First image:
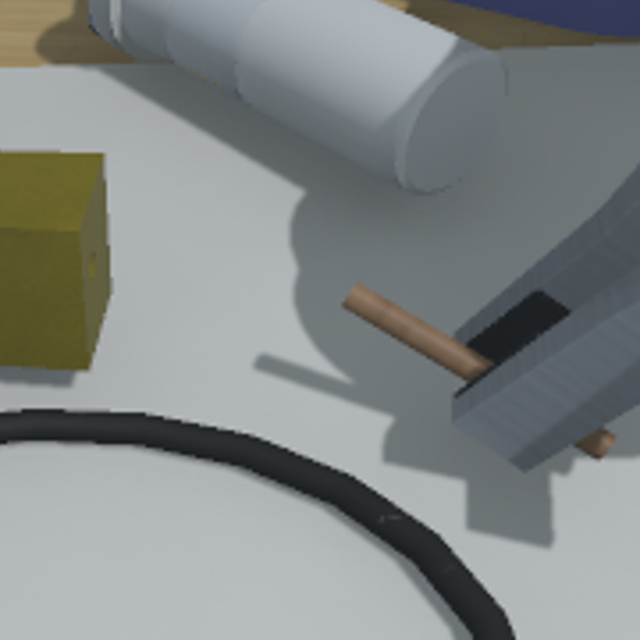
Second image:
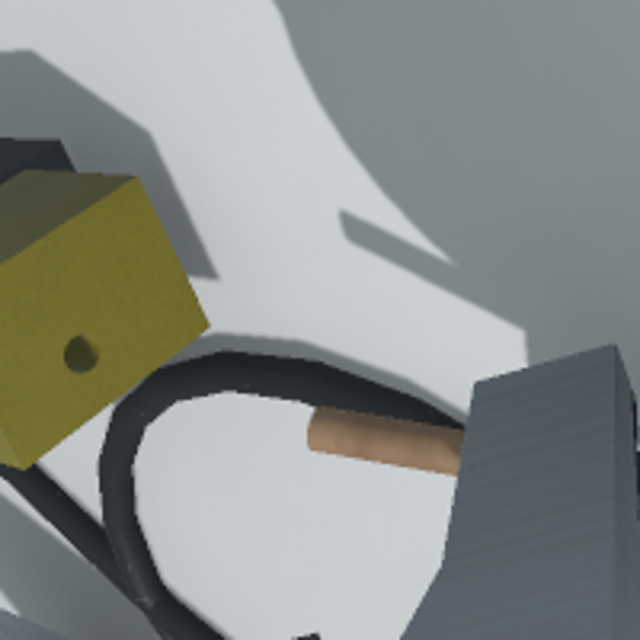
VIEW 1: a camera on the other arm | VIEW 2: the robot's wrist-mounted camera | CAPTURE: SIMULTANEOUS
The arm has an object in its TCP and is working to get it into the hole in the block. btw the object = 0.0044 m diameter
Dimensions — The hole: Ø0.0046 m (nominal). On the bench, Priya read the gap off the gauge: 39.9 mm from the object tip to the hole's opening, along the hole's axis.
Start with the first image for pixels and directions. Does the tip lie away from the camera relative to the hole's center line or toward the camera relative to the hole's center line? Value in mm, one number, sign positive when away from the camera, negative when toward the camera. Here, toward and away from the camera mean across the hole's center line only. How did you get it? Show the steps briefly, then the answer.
The first image: tip at [349, 294], hole at [92, 266]
The second image: tip at [316, 428], hole at [82, 353]
Let g be the gap along the axis, d the offset away from the first image's camera, and s the offset downward in the first image
s ≈ 2.2 mm
In the first image it looks 38.8 mm out along the axis: 0.98 g + 0.17 d = 38.8
In the second image it looks 2.5 mm across the axis (down is positive): -0.99 d - 0.15 s = 2.5
Solving: g = 40.1 mm, d = -2.9 mm
So: -2.9
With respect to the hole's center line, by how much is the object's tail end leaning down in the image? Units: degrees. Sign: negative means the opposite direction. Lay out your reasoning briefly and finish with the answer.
Tip at [349, 294]
30 mm back along its center line: [527, 400]
If it were straight, that would be at [563, 305]
The difference has a component of 97.0 px down in the image
At about 6.88 px/mm, that's 97.0 / 6.88 = 14.1 mm
Its tail end leans asin(14.1 / 30) = 28° that way, so its tip points up in the image
So: 28
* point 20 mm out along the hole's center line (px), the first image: [218, 272]
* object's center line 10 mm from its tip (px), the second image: [412, 445]
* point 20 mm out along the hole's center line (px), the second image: [183, 374]
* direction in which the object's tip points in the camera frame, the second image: [-0.97, -0.11, 0.23]
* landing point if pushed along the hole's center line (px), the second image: [96, 378]
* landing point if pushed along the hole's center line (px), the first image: [88, 280]
